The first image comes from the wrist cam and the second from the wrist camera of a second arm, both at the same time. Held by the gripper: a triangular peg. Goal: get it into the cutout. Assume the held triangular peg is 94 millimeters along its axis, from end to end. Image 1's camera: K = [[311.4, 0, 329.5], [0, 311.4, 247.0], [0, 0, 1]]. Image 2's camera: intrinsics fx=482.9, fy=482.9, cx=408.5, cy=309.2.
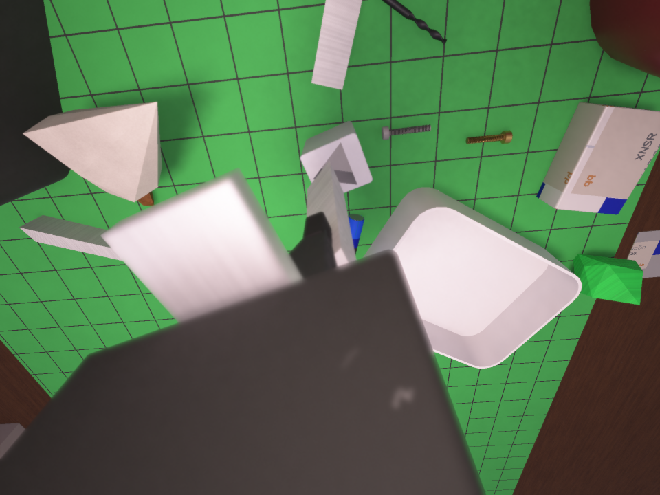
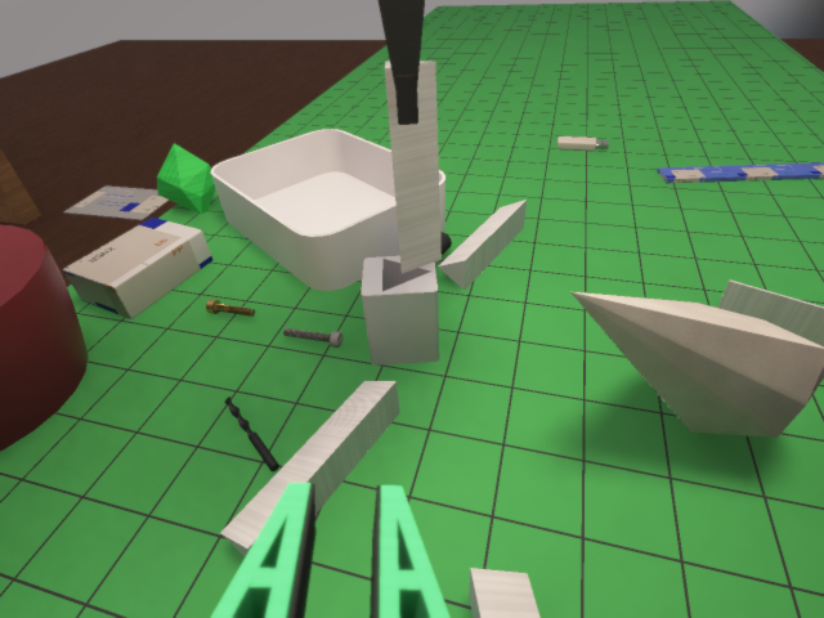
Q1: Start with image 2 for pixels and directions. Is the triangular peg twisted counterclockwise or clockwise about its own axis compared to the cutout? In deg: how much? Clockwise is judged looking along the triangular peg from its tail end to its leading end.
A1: 0 deg
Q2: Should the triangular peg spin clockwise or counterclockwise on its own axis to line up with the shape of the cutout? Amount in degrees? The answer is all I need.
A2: 0 deg
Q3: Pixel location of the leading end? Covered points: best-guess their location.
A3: [414, 261]
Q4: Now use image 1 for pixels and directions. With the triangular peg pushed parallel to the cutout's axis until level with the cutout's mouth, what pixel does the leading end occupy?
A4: [326, 178]
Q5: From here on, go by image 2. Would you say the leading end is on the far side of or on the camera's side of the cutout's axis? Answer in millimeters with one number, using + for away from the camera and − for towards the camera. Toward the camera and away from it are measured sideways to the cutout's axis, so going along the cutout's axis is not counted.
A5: 3.1
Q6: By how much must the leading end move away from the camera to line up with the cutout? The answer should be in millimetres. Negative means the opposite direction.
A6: -3.1
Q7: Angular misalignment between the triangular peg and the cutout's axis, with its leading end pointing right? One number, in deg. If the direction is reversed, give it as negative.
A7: 0
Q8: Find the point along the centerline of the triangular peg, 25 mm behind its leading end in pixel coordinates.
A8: [411, 216]
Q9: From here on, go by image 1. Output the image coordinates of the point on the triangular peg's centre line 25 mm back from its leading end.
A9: [328, 198]
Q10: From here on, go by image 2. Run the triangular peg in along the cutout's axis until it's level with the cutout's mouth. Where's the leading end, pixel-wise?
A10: [415, 268]
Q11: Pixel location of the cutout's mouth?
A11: [399, 273]
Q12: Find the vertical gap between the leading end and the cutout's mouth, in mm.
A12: 4.8
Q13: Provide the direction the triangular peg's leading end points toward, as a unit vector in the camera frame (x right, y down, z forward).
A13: [0.06, 0.83, 0.55]
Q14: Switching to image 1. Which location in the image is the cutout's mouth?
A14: [337, 169]
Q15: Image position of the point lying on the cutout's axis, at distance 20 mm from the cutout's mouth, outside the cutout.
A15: [337, 178]
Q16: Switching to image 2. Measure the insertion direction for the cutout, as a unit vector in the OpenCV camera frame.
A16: [0.06, 0.76, 0.64]
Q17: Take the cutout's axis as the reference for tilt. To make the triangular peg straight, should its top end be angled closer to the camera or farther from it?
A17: It should be angled closer to the camera.
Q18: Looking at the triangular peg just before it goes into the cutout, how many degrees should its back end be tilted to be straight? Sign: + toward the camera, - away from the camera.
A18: +6°
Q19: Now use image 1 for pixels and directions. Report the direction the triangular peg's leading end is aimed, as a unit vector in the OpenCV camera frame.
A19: [-0.05, -0.59, 0.81]
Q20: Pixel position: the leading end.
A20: [326, 180]
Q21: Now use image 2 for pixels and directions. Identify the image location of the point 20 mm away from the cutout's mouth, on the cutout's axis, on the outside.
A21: [396, 240]
